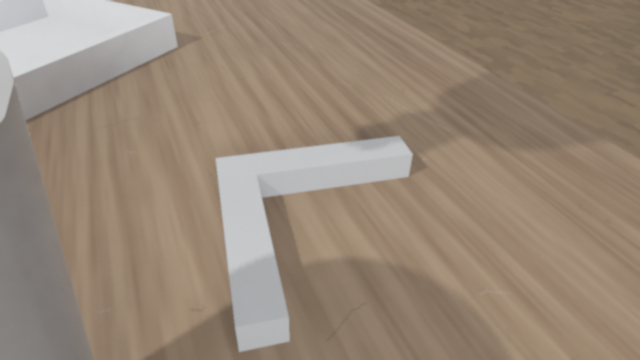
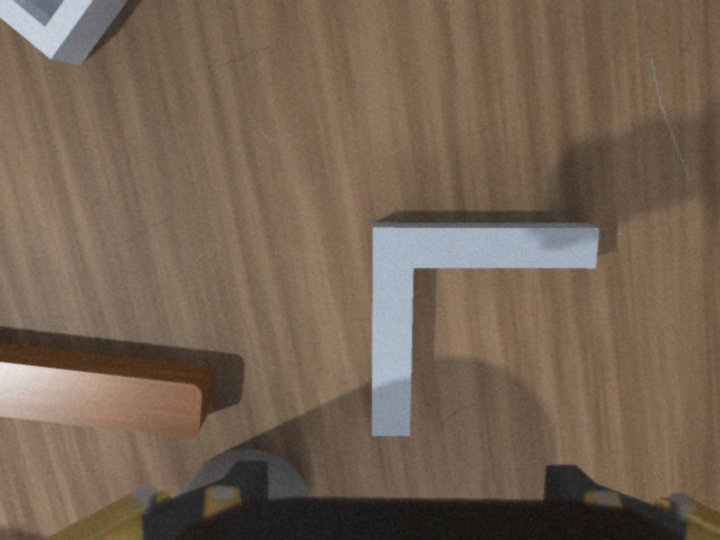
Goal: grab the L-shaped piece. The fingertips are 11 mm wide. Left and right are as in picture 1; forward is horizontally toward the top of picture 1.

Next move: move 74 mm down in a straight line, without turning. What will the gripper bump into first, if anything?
Nothing
